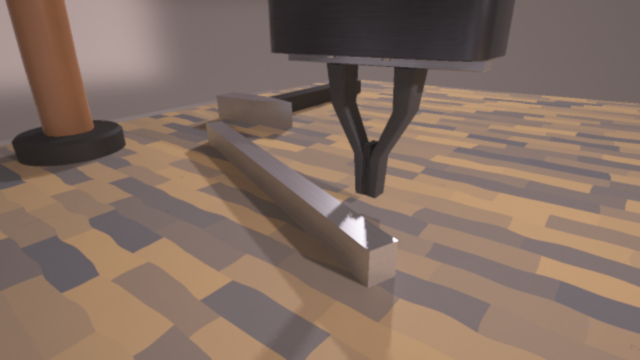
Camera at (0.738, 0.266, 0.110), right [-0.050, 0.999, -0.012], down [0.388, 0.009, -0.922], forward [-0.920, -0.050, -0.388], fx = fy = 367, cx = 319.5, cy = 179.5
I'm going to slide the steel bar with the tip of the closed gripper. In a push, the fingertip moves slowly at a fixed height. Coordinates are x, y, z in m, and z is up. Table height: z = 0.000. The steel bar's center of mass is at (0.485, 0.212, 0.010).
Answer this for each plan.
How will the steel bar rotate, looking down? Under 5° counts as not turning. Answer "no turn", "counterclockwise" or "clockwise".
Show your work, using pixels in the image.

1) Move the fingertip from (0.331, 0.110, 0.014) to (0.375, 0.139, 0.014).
Center of mass: (265, 171)
Path: (202, 117) to (215, 127)
The line of the push goes through the center of mass.
That leaves almost no lever to turn it.
Answer: no turn
